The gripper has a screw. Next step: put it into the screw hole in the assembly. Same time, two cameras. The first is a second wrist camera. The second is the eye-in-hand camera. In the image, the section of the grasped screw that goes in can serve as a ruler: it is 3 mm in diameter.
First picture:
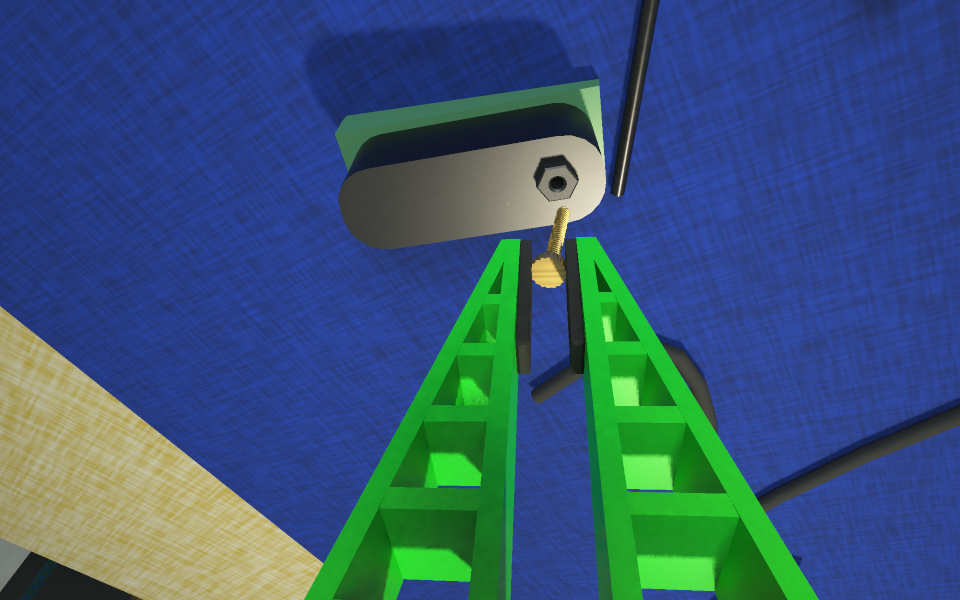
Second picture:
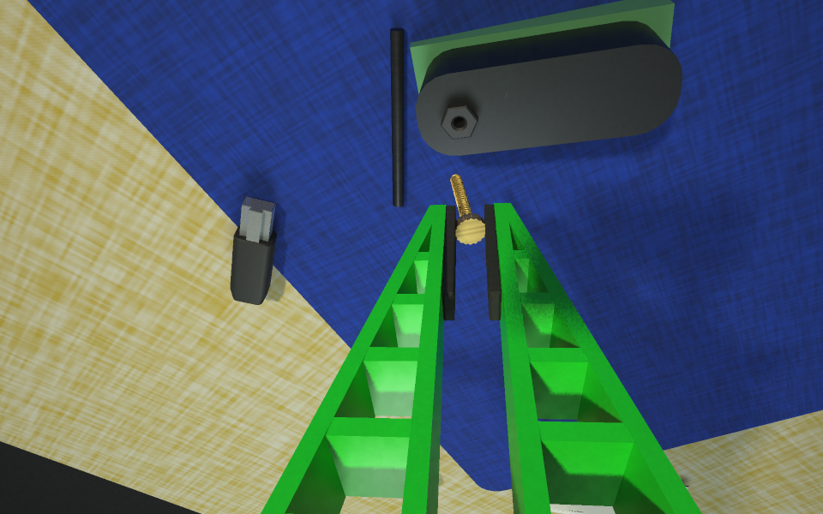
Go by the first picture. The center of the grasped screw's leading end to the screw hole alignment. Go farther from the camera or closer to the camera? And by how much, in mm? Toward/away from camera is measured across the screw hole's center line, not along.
5.0 mm farther

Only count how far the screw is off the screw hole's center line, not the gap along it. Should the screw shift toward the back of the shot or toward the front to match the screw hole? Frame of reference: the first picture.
Toward the back

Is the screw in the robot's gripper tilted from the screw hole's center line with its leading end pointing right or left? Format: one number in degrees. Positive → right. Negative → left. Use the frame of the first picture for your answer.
11

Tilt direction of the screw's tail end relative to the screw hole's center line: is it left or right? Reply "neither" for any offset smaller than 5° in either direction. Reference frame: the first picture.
left
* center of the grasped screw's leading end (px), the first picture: [563, 211]
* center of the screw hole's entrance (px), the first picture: [557, 184]
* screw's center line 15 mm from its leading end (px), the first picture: [554, 247]
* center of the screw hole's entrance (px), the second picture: [459, 123]
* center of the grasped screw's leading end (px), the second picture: [455, 178]
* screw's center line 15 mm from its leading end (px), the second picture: [464, 209]
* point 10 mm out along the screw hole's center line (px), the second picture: [456, 138]
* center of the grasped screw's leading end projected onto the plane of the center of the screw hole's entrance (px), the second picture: [460, 139]
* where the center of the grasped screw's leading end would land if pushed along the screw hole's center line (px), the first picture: [555, 166]
